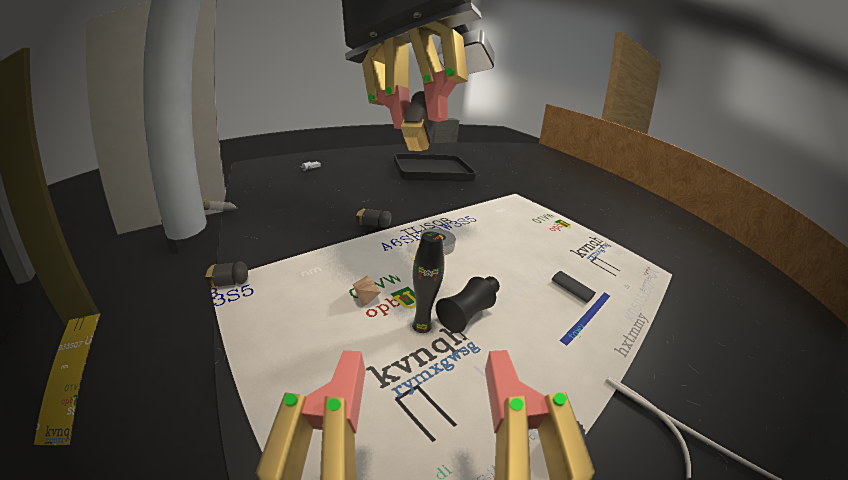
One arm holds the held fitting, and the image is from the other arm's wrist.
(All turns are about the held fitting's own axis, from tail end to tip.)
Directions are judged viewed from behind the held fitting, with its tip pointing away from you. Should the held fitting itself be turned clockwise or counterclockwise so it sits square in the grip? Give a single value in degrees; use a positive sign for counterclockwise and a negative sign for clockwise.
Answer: -17
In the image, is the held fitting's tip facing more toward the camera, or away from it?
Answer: Toward
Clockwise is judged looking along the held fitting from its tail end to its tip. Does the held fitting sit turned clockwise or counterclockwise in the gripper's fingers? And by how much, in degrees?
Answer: 17 degrees counterclockwise
